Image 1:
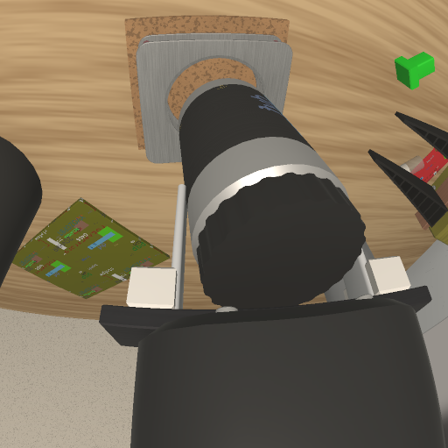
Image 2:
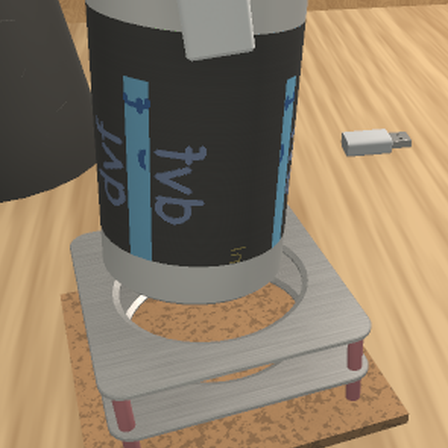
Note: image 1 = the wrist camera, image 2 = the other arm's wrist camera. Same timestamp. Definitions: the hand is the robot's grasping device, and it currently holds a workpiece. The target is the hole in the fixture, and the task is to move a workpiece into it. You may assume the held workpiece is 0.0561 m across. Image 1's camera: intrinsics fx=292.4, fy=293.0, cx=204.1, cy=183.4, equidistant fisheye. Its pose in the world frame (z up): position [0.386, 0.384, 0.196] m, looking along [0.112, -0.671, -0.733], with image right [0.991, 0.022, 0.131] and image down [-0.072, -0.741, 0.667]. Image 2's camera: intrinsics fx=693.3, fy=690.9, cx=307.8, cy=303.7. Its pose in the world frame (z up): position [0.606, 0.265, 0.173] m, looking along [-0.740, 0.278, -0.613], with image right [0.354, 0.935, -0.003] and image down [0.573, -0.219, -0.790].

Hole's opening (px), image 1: (217, 105)
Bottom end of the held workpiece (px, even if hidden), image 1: (225, 122)
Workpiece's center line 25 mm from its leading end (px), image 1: (234, 141)
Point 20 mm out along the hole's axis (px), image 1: (223, 121)
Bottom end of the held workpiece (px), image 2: (193, 258)
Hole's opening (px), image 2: (211, 280)
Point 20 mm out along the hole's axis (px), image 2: (205, 230)
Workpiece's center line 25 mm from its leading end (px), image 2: (195, 188)
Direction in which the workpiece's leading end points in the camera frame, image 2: [-0.11, 0.82, 0.56]
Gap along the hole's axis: 12.3 mm
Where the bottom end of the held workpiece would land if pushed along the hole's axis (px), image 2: (197, 289)
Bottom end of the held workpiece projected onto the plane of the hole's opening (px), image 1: (221, 113)
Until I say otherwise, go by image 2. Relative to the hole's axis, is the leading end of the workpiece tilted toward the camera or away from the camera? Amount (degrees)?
Toward, 2°
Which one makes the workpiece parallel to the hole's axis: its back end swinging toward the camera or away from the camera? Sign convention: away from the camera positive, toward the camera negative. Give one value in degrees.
-2
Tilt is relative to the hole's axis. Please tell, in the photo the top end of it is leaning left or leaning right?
right
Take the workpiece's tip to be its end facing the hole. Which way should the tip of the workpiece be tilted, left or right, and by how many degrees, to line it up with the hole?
Right, 7 degrees
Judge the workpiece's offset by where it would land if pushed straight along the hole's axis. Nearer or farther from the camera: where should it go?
farther
